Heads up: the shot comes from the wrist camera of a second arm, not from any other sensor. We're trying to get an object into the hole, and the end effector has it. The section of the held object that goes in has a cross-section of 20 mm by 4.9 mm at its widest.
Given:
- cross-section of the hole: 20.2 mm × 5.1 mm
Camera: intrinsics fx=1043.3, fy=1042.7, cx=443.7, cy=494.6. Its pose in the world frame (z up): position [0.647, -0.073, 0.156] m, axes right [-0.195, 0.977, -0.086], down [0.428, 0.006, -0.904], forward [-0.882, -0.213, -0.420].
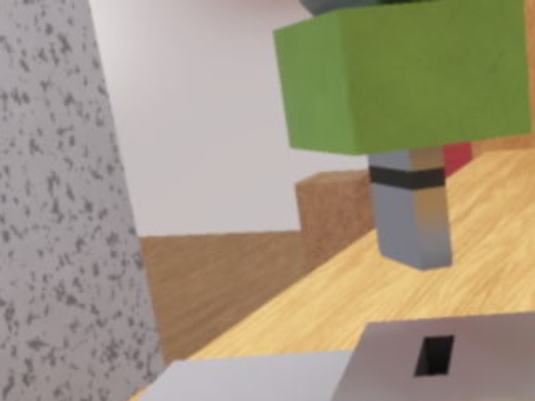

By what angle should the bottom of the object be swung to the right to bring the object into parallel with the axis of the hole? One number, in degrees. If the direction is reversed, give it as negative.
-1
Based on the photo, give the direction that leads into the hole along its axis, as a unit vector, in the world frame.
[0.00, 0.00, -1.00]
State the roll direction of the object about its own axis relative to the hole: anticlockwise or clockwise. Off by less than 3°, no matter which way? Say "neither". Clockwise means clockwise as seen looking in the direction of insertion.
anticlockwise
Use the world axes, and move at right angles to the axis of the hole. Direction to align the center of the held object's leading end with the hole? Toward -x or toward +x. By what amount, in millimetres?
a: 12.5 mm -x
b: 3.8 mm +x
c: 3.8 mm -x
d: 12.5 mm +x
b
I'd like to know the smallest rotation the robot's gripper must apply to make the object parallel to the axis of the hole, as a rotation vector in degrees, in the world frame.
[-1, 2, 0]
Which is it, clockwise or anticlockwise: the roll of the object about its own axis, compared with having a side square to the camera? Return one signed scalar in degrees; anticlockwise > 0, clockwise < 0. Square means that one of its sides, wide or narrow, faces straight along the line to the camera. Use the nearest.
+19
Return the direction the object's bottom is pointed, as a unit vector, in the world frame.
[0.04, 0.02, -1.00]
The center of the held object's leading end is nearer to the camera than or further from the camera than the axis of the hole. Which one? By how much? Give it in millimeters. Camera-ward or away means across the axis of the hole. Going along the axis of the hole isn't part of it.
4.4 mm further
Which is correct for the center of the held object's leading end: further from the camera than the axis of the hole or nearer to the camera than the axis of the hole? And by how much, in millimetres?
4.4 mm further
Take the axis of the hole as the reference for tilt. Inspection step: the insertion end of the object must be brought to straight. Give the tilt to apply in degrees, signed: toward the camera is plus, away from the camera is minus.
-3°
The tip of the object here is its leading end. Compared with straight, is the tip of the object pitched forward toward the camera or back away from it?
The tip is pitched forward toward the camera.
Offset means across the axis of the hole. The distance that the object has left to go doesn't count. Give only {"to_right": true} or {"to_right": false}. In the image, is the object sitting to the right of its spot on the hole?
{"to_right": false}
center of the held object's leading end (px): (414, 260)
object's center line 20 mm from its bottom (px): (399, 121)
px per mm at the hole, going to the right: 6.5
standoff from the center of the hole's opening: 13.7 mm
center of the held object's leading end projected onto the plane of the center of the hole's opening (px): (423, 347)
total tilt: 3°
